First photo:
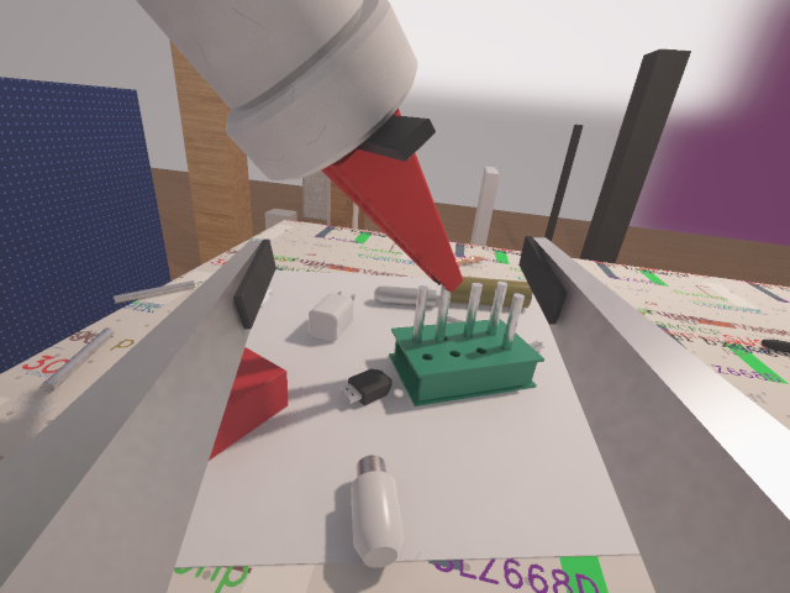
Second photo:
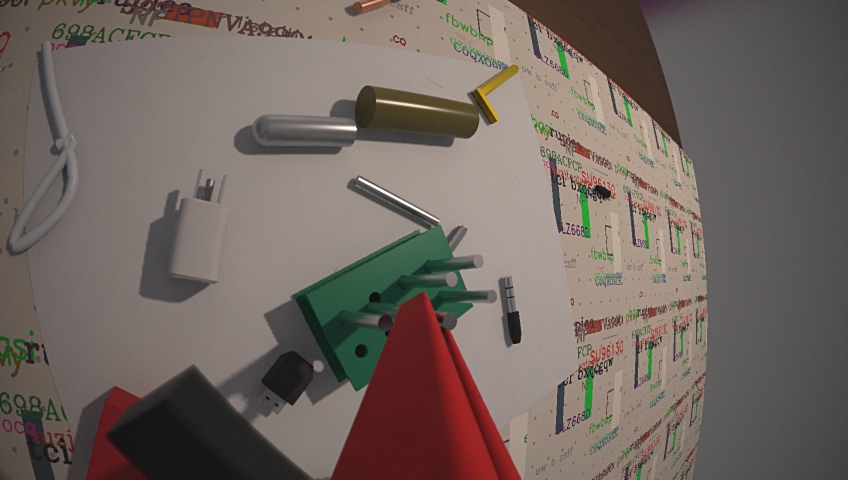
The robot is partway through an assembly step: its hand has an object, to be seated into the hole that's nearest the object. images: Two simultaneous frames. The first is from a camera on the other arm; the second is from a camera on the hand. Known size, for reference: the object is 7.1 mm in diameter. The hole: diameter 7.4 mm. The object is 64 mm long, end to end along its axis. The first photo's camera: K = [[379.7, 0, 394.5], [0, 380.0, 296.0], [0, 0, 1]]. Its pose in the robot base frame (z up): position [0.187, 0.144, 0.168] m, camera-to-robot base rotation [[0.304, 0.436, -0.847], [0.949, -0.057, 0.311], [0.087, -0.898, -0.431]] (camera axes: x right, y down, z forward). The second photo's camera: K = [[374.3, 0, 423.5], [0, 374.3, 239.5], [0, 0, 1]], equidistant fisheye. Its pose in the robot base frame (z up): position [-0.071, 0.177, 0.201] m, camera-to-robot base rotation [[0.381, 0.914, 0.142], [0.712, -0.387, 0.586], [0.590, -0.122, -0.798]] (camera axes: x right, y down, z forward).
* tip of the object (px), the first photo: [439, 338]
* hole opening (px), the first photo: [442, 337]
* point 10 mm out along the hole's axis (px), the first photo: [444, 325]
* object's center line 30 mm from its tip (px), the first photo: [444, 301]
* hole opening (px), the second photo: [375, 299]
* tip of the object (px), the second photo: [373, 308]
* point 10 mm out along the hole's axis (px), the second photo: [384, 299]
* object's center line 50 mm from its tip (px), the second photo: [428, 317]
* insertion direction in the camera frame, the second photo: [-0.59, 0.12, 0.80]
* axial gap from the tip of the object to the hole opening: 2.0 mm
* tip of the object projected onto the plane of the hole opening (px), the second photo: [371, 308]
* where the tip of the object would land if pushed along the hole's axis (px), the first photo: [439, 340]

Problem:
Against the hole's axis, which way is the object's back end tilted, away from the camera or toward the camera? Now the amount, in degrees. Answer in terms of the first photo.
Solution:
toward, 3°

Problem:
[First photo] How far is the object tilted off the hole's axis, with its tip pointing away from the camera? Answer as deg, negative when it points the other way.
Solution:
3

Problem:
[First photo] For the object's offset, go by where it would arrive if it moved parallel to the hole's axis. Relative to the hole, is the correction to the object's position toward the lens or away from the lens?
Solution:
Away from the lens

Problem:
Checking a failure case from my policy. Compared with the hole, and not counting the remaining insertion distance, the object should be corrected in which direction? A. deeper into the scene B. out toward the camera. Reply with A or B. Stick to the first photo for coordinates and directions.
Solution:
A

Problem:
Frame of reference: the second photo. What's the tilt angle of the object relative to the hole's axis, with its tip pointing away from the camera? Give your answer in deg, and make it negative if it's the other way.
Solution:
1
